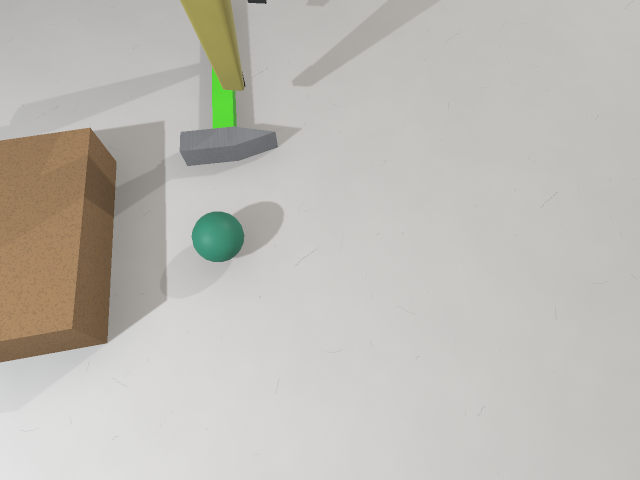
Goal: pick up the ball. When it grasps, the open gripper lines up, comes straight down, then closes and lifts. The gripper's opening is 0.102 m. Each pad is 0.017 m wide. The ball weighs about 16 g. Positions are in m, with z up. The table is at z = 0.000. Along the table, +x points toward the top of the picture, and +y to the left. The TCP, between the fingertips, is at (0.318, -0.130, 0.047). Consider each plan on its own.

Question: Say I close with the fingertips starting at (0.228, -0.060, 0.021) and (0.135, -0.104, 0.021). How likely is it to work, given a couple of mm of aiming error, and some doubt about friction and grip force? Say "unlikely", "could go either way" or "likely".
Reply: unlikely

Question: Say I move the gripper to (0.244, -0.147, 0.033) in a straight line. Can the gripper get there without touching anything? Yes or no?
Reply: Yes

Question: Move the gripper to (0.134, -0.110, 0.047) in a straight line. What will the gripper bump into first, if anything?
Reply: Nothing
